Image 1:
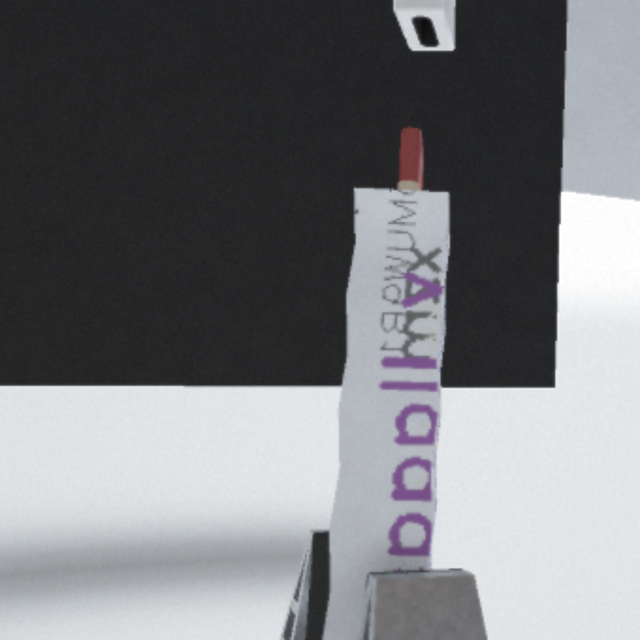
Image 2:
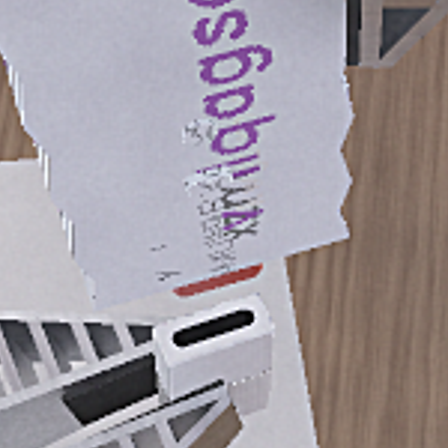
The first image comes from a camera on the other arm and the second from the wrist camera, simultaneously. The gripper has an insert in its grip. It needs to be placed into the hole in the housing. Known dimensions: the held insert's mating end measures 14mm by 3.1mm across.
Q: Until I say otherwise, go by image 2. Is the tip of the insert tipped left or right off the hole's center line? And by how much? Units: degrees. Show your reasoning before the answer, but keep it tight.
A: Tip at [217, 279]
50 mm back along its center line: [182, 76]
If it were straight, that would be at [218, 54]
The difference has a component of 35.1 px left
At about 8.75 px/mm, that's 35.1 / 8.75 = 4.0 mm
Its tail end leans asin(4.0 / 50) = 5° that way, so its tip points right
So: right, 5 deg
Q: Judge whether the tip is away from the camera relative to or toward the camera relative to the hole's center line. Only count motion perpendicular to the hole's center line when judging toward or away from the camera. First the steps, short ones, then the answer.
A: Image 2: tip at [217, 279], hole at [213, 327]
Image 1: tip at [413, 141], hole at [425, 32]
Let g be the gap along the axis, d the offset away from image 2's camera, and s the offset to the right in image 2
s ≈ 0.6 mm
In image 2 it looks 7.3 mm out along the axis: 0.48 g + 0.88 d = 7.3
In image 1 it looks 17.1 mm out along the axis: 0.94 g + 0.09 d + 0.33 s = 17.1
Solving: g = 18.1 mm, d = -1.6 mm
So: toward
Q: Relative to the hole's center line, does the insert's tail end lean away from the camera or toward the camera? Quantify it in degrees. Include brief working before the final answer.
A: If it were straight, the insert would be seen about 31° from end-on
It's seen about 28° from end-on
Its tail end leans 31 - 28 = 3° toward the camera, so its tip points away from the camera
So: toward, 3 deg
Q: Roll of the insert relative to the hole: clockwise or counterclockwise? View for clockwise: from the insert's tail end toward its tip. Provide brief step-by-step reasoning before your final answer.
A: Across its tip, its midline runs from [175, 291] to [259, 266]
Matched to the hole, that would run from [176, 294] to [257, 263]
So it's rolled about 5° clockwise
So: clockwise
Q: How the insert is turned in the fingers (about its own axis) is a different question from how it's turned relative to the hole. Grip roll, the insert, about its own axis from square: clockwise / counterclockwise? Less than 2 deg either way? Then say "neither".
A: counterclockwise
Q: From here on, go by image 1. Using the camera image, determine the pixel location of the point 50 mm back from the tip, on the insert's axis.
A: [394, 460]
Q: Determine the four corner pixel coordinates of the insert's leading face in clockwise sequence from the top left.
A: [401, 127], [421, 128], [423, 154], [406, 153]
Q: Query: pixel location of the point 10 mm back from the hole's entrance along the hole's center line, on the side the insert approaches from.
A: [425, 91]
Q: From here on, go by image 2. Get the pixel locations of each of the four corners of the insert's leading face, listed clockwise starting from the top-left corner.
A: [172, 282], [256, 258], [261, 275], [178, 299]
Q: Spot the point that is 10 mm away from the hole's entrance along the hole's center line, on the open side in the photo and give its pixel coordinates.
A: [213, 296]
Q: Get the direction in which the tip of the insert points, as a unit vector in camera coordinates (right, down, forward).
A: [-0.01, 0.30, 0.95]
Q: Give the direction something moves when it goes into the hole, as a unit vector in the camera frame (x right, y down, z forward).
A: [-0.08, 0.36, 0.93]
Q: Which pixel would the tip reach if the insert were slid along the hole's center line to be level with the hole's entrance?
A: [217, 337]
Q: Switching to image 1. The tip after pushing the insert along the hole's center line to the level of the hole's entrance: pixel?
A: [415, 32]
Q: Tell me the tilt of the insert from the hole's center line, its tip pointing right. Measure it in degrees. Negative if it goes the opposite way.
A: 2
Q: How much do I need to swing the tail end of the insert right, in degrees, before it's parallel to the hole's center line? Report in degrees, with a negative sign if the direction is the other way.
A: 2
